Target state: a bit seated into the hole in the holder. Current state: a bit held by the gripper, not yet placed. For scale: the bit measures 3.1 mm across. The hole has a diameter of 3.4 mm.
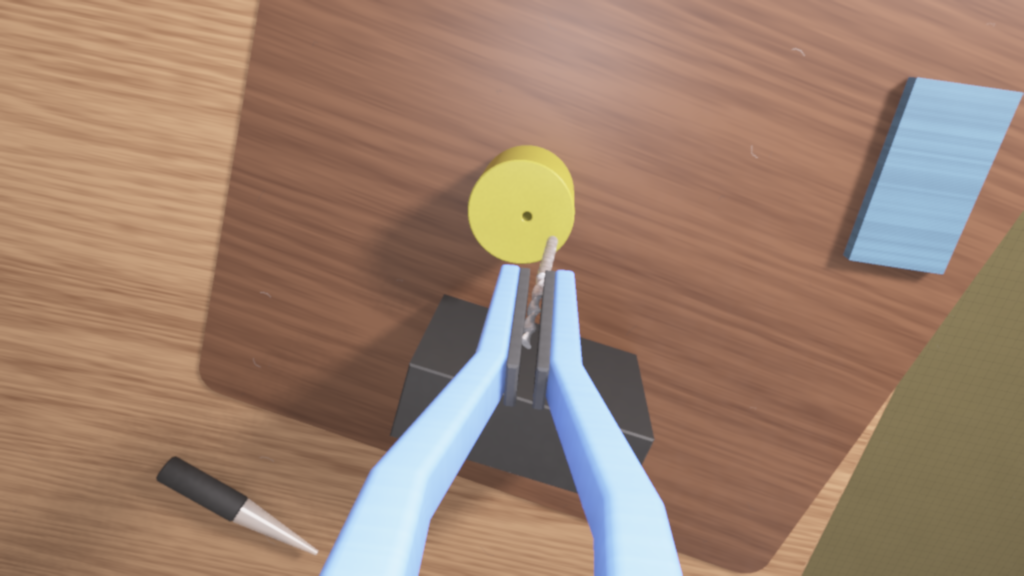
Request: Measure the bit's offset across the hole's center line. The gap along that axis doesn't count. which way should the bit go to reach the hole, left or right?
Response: left

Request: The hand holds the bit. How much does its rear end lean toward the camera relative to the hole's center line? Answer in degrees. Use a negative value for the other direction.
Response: -7

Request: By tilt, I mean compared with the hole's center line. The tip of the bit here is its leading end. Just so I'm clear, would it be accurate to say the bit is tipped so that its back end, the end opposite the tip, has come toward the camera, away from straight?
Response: No

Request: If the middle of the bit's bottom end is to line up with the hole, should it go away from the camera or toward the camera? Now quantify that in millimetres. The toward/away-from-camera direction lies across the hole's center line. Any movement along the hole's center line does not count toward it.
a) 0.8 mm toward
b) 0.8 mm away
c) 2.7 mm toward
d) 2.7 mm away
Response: d

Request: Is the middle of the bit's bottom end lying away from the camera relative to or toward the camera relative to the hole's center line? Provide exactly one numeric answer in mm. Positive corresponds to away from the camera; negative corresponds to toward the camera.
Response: -2.7

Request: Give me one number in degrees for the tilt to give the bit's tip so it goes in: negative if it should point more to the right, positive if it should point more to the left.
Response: +3°

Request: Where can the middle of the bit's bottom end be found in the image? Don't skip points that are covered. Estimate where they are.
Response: (552,240)

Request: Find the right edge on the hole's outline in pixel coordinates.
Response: (531,217)

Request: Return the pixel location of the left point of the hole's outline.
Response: (521,215)

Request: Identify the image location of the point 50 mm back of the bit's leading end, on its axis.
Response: (527,337)

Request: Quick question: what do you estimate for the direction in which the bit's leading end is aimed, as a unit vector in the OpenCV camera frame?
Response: [0.16, -0.47, 0.87]

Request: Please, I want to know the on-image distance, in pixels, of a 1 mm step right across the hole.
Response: 3.0

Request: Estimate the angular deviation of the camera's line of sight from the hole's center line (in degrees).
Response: 16 degrees

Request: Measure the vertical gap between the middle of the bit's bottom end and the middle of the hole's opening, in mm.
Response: 29.5 mm

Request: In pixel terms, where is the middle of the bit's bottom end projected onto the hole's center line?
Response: (520,244)

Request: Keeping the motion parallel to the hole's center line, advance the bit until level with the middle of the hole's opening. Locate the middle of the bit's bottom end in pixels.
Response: (554,213)
